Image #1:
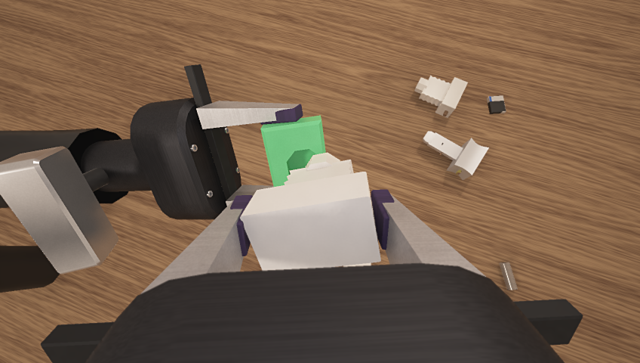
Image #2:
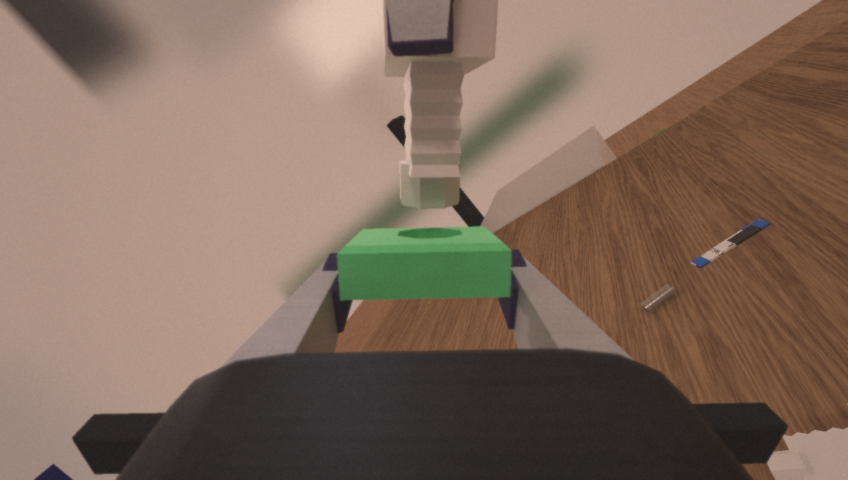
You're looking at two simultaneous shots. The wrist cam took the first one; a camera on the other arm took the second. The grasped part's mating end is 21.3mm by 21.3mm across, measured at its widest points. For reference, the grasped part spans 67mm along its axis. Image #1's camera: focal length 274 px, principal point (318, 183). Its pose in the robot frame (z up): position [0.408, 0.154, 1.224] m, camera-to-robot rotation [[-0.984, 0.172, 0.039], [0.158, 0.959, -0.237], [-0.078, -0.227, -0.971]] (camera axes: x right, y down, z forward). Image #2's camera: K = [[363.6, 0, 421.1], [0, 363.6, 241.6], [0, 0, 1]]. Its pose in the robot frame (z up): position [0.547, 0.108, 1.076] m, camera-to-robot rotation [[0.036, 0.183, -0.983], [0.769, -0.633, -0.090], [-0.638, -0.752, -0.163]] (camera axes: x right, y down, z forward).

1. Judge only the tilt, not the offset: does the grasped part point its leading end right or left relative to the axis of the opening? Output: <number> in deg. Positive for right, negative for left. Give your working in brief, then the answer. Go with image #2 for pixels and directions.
Leading end at (428, 202)
30 mm back along its center line: (429, 118)
If it were straight, that would be at (427, 119)
The difference has a component of 2.1 px right
At about 2.81 px/mm, that's 2.1 / 2.81 = 0.7 mm
Its back end leans asin(0.7 / 30) = 1° that way, so its leading end points left
Final answer: -1

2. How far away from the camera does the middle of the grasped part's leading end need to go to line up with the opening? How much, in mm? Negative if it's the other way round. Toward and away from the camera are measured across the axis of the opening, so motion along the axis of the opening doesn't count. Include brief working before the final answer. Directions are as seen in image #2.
Image #2: leading end at (428, 202), opening at (429, 232)
Image #1: leading end at (324, 169), opening at (304, 166)
Let g be the gap along the axis, d the offset away from image #2's camera, and s the offset to the right in image #2
s ≈ -0.1 mm
In image #2 it looks 11.4 mm out along the axis: 0.99 g + 0.16 d = 11.4
In image #1 it looks 12.0 mm across the axis (right is positive): 0.99 d + 0.16 s = 12.0
Solving: g = 9.6 mm, d = 12.1 mm
Final answer: -12.1

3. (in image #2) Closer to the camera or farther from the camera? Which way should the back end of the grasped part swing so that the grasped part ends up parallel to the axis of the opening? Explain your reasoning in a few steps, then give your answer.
If it were straight, the grasped part would be seen about 86° from end-on
It's seen about 78° from end-on
Its back end leans 86 - 78 = 8° closer to the camera, so its leading end points farther from the camera
Final answer: Farther
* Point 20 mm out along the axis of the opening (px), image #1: (304, 178)
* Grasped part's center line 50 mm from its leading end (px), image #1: (315, 215)
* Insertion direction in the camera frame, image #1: [-0.04, -0.42, 0.91]
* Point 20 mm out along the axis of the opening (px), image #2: (428, 174)
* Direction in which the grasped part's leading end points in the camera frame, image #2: [0.00, 0.95, 0.32]
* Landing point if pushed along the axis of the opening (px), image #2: (429, 227)
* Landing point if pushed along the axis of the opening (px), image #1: (323, 163)

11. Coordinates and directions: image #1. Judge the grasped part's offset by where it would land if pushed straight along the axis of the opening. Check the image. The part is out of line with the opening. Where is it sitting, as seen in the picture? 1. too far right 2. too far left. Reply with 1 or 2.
1

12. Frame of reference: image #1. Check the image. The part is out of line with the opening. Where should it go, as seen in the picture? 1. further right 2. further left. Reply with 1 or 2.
2

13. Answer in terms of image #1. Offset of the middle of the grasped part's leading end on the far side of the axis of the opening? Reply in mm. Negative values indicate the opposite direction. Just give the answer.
-0.9
